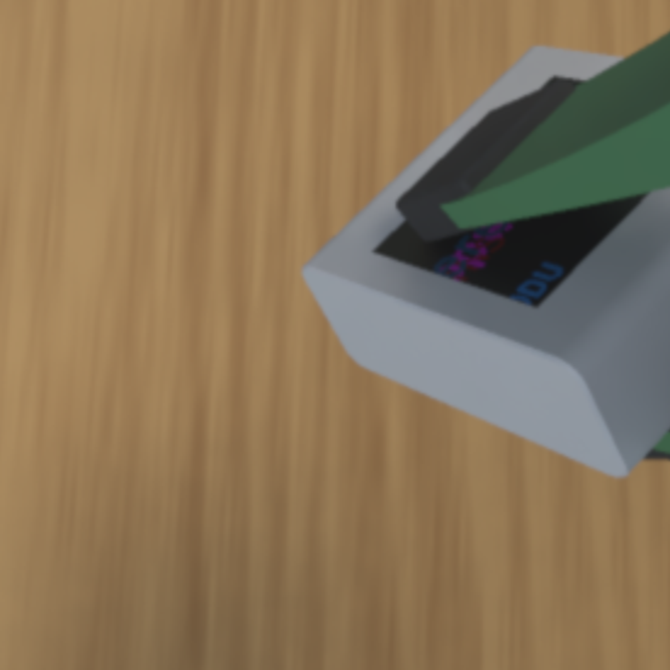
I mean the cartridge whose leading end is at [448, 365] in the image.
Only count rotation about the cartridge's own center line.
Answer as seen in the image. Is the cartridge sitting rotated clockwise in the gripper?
Yes
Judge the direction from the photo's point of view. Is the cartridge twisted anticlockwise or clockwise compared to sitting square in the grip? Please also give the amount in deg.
Clockwise, 27°
